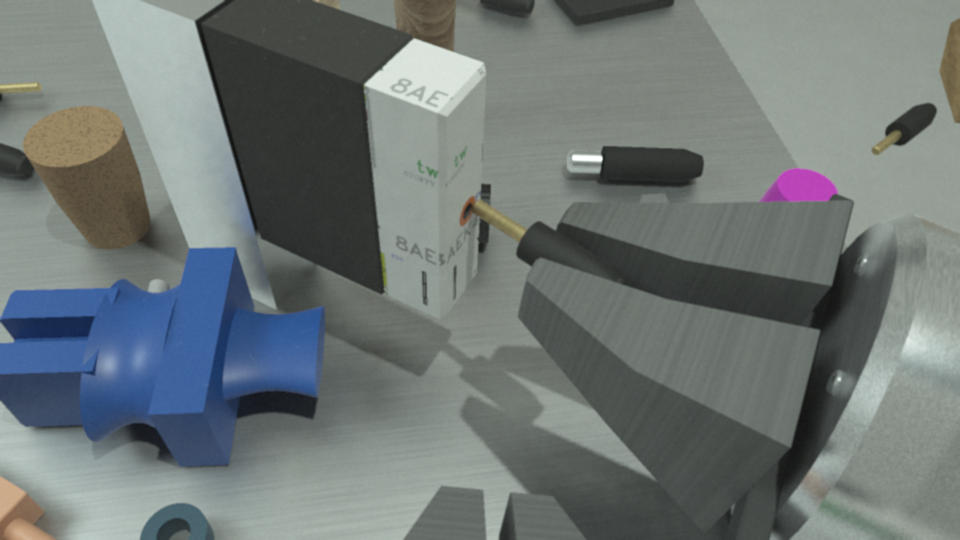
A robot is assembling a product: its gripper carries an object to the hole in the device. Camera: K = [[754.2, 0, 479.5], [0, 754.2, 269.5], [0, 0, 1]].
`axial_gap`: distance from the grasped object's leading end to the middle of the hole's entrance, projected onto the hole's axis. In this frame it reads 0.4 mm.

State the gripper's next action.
Tilt the object's tail end 9.1° toward the top of the picture and 7.8° away from the viewer, pivoting on its tip. Shift the object 2.1 mm toward the bottom of the picture and 2.8 mm toward the viewer. Then guide it straight in.
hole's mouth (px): (467, 211)
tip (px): (475, 205)
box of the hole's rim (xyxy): [462, 202, 471, 219]
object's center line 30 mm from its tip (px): (568, 264)
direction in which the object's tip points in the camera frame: [-0.76, -0.51, 0.39]
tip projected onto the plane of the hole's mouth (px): (473, 204)
